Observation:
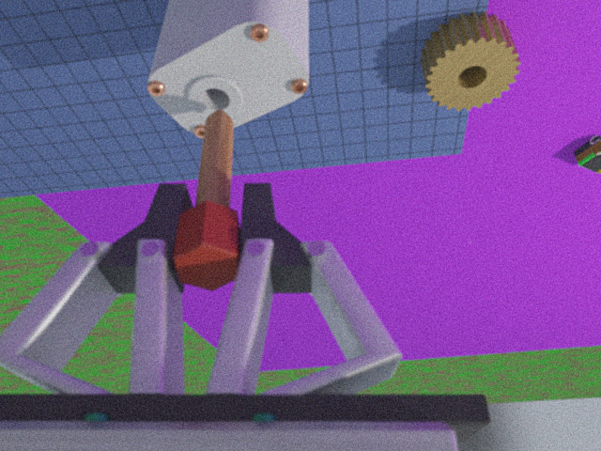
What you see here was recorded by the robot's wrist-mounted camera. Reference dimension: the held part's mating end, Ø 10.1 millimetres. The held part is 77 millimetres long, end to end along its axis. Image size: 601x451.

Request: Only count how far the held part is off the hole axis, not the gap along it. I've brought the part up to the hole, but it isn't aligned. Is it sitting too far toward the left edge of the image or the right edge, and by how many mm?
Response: The right edge, 2.4 mm
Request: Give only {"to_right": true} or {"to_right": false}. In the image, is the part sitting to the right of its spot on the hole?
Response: {"to_right": true}
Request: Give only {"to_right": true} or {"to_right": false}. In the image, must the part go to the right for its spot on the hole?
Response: {"to_right": false}
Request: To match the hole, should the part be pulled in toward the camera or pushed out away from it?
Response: Pulled in
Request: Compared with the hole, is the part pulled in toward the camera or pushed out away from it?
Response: Pushed out
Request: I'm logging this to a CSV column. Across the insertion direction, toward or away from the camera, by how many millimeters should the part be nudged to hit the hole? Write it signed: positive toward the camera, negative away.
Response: 2.2
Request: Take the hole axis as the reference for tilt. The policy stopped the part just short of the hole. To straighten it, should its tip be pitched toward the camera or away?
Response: Its tip should be pitched toward the camera.
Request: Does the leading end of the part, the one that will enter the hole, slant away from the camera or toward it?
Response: away
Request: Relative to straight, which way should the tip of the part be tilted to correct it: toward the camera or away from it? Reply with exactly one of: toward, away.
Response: toward
